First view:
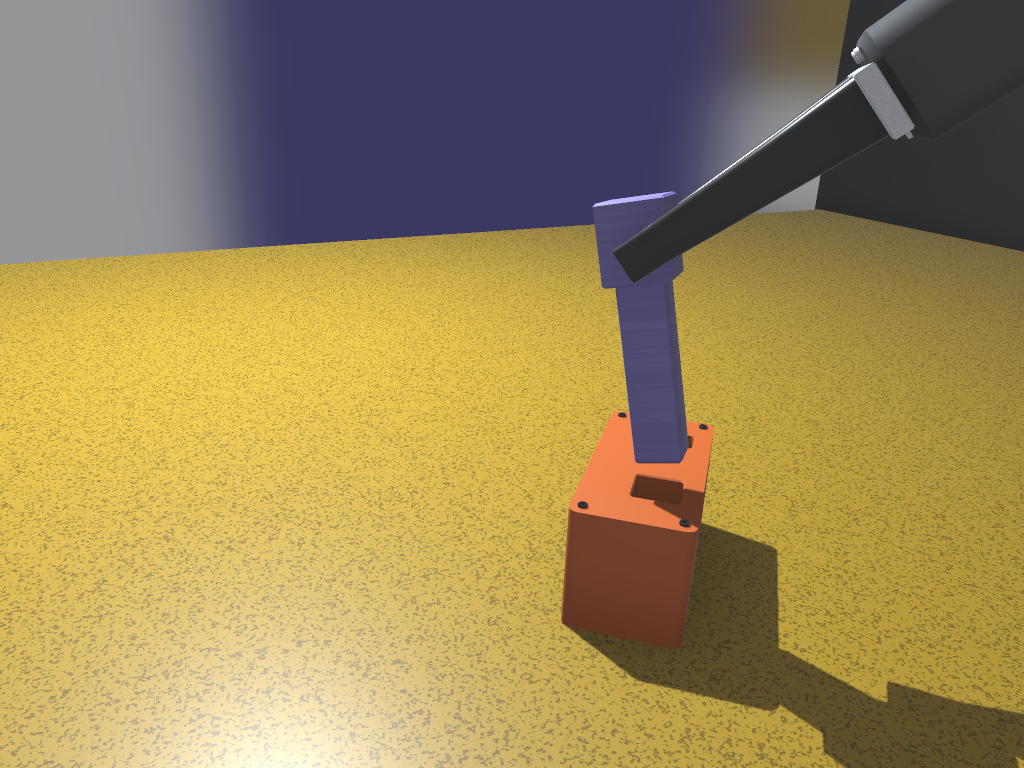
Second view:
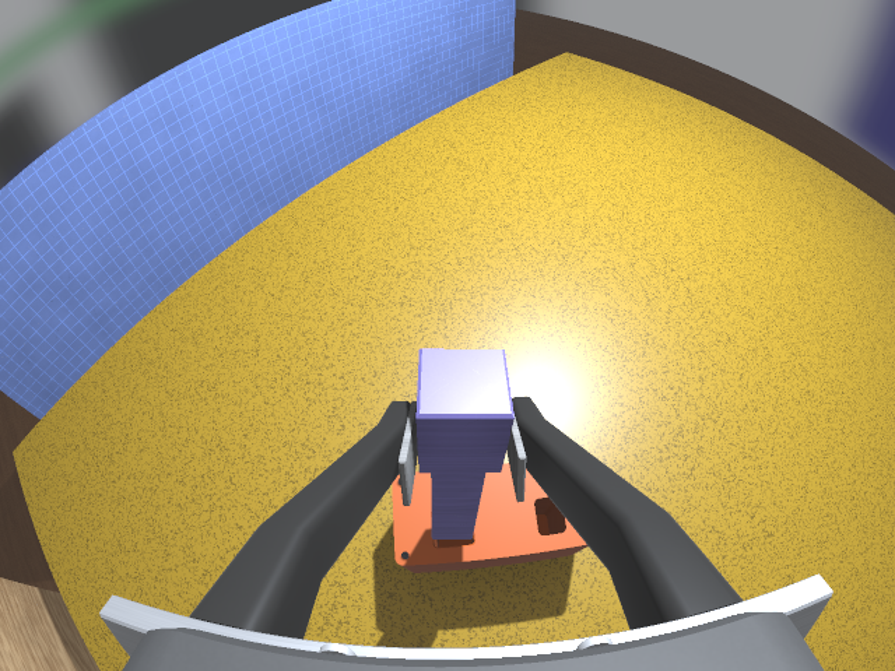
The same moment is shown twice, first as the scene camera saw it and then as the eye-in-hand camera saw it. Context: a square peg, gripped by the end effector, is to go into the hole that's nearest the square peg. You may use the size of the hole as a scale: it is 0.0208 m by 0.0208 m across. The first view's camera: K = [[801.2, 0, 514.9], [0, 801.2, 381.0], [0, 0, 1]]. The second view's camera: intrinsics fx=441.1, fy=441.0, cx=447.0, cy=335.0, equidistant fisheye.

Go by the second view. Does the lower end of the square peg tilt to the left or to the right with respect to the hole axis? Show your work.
Lower end at (451, 522)
50 mm back along its center line: (456, 474)
If it were straight, that would be at (447, 499)
The difference has a component of 8.6 px to the right
At about 2.53 px/mm, that's 8.6 / 2.53 = 3.4 mm
Its back end leans asin(3.4 / 50) = 4° that way, so its lower end points to the left
Answer: Left
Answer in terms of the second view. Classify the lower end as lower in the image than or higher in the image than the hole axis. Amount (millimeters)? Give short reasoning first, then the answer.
Lower end at (451, 522), hole at (452, 527)
Gap along the axis ≈ 15.6 mm
Pushed straight in, it lands at (452, 527)
Its miss has a component of 0.6 px toward the bottom of the picture
Scale that way ≈ 1.81 px/mm
Offset = 0.6 / 1.81 = 0.3 mm
Answer: 0.3 mm lower
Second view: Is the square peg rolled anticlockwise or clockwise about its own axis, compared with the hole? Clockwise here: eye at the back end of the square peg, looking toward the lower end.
Clockwise
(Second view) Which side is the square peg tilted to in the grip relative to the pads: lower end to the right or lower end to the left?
Left
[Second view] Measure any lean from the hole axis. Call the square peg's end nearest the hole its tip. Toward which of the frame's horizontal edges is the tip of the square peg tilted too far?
Toward the bottom edge
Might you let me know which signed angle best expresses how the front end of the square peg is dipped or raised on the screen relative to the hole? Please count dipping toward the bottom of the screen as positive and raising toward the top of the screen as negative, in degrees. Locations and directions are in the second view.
+12°
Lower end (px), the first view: (662, 456)
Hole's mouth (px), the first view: (657, 488)
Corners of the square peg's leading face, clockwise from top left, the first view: (646, 449), (686, 449), (679, 463), (638, 463)
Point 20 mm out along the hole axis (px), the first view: (662, 446)
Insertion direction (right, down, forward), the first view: [-0.04, 0.93, 0.37]
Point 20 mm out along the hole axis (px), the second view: (451, 520)
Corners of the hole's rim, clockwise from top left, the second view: (431, 510), (470, 506), (474, 544), (434, 547)
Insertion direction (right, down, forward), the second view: [0.04, 0.57, 0.82]
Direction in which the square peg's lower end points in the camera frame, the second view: [-0.03, 0.73, 0.68]
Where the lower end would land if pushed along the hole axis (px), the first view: (658, 488)
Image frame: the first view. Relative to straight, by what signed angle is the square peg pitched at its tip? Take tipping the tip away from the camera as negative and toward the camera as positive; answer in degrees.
+6°
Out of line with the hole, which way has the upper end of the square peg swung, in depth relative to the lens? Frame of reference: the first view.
Away from the lens
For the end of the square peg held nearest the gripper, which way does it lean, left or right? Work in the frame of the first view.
left
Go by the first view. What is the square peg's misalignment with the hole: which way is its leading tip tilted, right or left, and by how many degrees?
Right, 12 degrees
